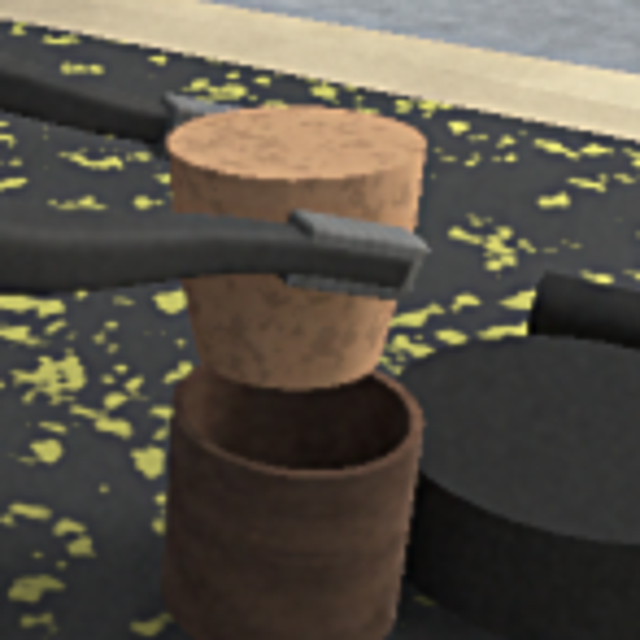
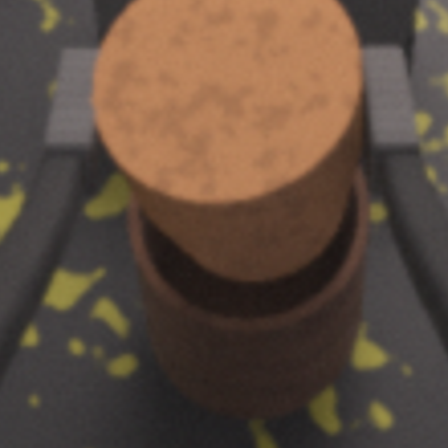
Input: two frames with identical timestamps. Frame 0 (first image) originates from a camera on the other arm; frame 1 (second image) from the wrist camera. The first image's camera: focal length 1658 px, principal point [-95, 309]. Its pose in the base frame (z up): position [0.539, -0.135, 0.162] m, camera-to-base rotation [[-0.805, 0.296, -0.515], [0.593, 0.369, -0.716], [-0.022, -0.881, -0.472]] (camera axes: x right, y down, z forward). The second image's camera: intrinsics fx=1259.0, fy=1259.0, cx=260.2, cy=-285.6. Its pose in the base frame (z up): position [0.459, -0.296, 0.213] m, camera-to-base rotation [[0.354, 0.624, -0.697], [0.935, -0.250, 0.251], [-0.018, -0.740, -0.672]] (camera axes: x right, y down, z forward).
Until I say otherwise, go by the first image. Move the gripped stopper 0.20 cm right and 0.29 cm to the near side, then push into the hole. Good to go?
No. That move goes the wrong way. Swing the gripped stopper's rear end 3.3° right and 5.2° to the near side, pivoting on its bottom. Shift the gripped stopper 0.20 cm right and 0.29 cm to the far side. Then guide it straight in.
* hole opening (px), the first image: [296, 408]
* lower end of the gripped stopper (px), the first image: [287, 351]
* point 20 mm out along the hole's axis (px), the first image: [308, 286]
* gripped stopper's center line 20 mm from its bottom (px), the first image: [292, 217]
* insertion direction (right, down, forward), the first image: [0.02, 0.88, 0.47]
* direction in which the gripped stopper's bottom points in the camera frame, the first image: [0.05, 0.92, 0.38]
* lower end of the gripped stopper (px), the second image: [257, 191]
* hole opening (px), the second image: [248, 206]
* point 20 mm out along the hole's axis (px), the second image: [245, 137]
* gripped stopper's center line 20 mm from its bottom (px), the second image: [238, 117]
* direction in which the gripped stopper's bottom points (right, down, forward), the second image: [0.12, 0.73, 0.67]
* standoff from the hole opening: 1.10 cm
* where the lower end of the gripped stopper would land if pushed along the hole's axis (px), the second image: [258, 227]
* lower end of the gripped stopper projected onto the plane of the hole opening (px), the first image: [280, 417]
